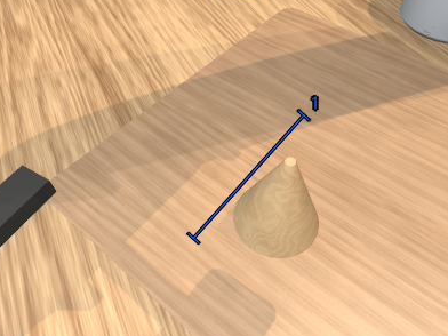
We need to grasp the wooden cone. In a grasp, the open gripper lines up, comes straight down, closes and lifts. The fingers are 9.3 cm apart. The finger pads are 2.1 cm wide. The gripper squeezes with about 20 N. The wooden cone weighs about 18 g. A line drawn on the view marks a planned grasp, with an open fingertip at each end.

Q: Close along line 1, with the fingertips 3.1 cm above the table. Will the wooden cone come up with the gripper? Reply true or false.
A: false
